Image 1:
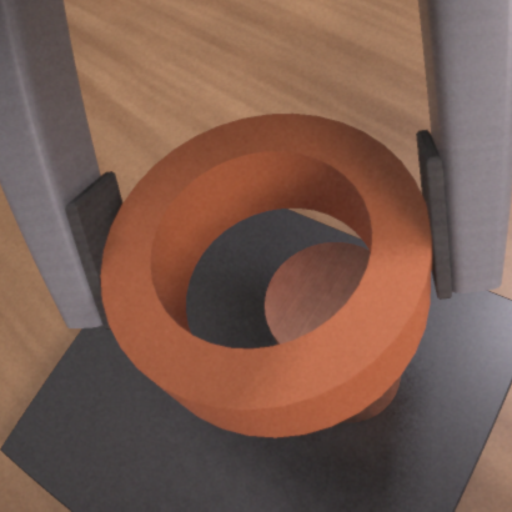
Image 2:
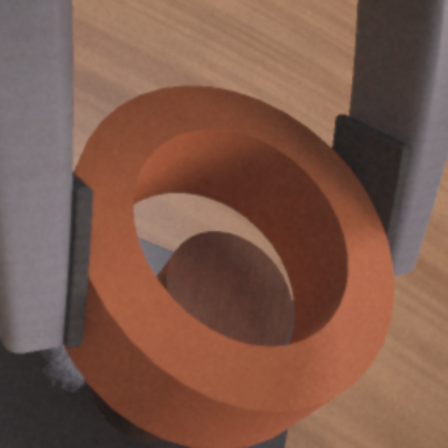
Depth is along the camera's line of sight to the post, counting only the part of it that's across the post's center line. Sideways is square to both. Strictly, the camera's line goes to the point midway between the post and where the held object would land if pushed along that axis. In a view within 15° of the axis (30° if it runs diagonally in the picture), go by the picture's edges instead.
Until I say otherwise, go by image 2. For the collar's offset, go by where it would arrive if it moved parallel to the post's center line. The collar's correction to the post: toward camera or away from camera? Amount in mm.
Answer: Away from camera, 5.5 mm.

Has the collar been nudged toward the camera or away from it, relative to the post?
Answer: Toward it

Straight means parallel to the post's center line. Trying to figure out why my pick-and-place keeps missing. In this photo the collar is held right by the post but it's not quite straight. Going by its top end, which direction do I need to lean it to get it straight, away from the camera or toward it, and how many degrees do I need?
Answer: Away from the camera, 2°
